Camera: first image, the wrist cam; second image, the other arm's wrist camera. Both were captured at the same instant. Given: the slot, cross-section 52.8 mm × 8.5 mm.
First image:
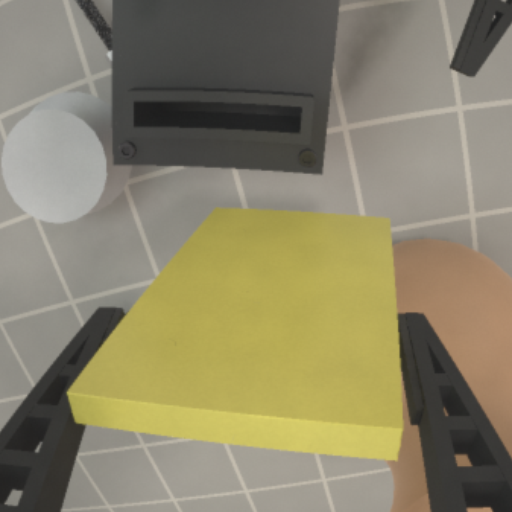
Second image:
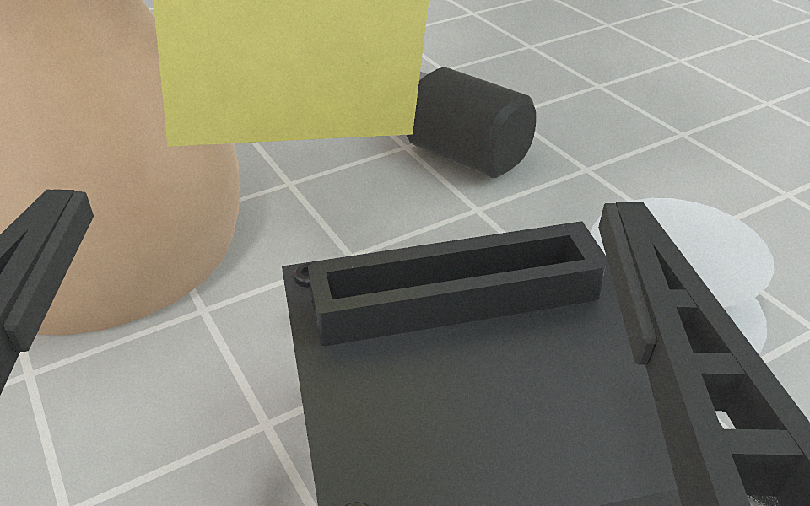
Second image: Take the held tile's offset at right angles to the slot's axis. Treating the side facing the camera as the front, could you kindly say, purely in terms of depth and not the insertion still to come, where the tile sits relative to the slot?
Behind it
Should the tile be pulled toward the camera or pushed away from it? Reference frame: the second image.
pulled
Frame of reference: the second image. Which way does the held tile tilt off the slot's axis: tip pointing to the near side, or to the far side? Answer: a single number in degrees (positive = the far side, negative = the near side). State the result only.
-1
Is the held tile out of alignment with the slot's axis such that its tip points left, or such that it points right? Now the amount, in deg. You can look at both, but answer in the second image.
7° left
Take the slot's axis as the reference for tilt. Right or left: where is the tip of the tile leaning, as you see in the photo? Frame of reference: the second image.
left
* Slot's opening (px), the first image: (215, 115)
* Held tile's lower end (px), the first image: (301, 221)
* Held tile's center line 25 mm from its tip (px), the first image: (288, 254)
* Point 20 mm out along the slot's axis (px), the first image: (204, 126)
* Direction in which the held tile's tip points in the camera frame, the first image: [0.13, -0.53, 0.84]
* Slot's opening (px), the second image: (456, 265)
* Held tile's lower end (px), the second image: (293, 133)
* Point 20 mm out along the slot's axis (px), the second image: (459, 184)
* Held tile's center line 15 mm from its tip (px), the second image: (294, 66)
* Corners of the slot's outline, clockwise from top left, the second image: (326, 272), (569, 235), (585, 259), (332, 299)
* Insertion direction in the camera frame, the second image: [0.01, 0.78, 0.63]
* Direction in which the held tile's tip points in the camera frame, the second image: [-0.10, 0.79, 0.61]
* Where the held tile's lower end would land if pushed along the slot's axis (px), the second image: (302, 212)
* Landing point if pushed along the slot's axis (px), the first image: (301, 200)
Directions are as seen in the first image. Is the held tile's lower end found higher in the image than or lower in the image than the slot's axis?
Lower
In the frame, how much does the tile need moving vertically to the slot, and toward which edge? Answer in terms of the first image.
28.4 mm, toward the top edge
